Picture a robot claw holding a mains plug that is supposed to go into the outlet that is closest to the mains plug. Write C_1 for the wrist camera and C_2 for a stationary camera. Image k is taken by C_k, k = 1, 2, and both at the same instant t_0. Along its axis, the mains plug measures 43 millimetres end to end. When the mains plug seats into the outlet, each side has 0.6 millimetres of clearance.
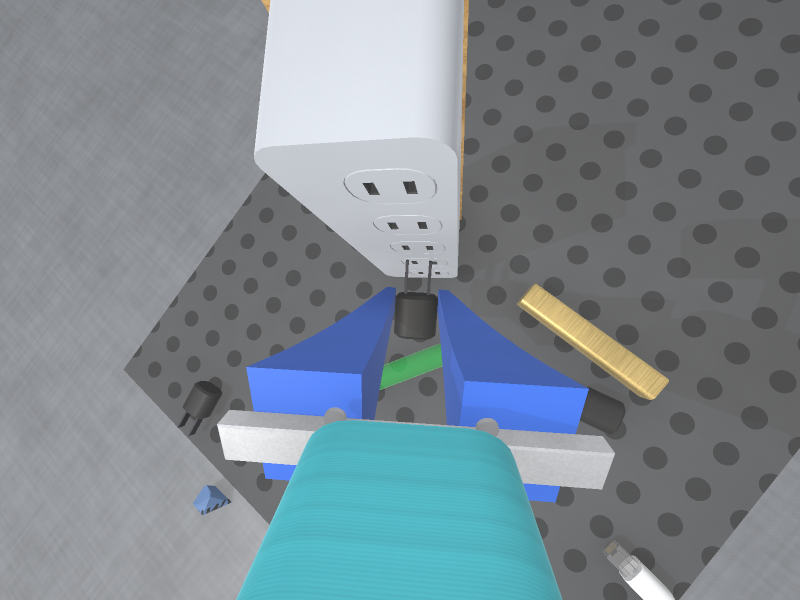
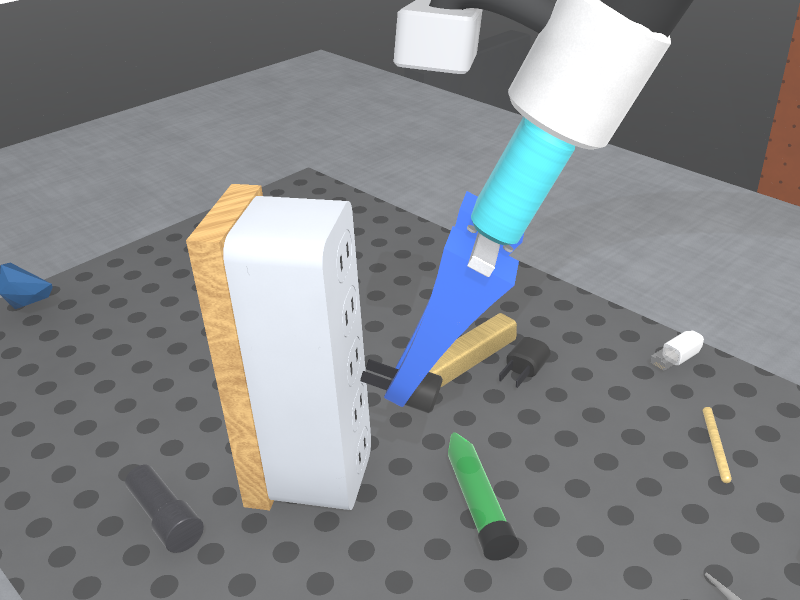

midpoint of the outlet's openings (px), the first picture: [417, 247]
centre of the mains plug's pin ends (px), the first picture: [419, 260]
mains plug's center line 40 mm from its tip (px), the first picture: [414, 330]
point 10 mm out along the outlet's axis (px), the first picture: [416, 266]
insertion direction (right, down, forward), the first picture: [0.06, -0.99, 0.10]
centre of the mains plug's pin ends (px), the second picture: [364, 369]
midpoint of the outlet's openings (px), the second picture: [354, 361]
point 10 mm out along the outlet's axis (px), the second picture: [371, 363]
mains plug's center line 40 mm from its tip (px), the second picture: [432, 393]
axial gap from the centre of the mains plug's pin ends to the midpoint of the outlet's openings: 5.4 mm
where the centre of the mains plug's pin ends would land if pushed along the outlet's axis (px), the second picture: [354, 368]
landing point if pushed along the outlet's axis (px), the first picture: [419, 250]
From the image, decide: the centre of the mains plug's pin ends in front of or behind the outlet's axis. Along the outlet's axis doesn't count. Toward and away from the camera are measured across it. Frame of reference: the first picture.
behind
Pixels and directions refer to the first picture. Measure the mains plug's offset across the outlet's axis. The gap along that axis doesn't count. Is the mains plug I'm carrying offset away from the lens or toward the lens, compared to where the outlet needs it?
It's offset away from the lens.
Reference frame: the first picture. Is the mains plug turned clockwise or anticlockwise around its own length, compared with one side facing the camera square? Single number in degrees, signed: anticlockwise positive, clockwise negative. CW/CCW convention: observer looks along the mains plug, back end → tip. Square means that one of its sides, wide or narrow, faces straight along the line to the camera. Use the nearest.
0
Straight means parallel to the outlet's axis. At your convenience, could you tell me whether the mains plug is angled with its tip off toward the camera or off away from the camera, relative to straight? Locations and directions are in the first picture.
Toward
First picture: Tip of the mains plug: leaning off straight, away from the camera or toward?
Toward
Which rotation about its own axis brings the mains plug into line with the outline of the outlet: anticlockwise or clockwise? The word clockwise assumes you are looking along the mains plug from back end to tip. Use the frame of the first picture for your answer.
anticlockwise
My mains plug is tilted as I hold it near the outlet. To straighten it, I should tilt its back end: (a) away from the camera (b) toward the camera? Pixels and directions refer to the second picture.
b
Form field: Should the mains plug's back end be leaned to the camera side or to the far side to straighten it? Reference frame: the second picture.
The back end should be leaned 8° to the camera side.
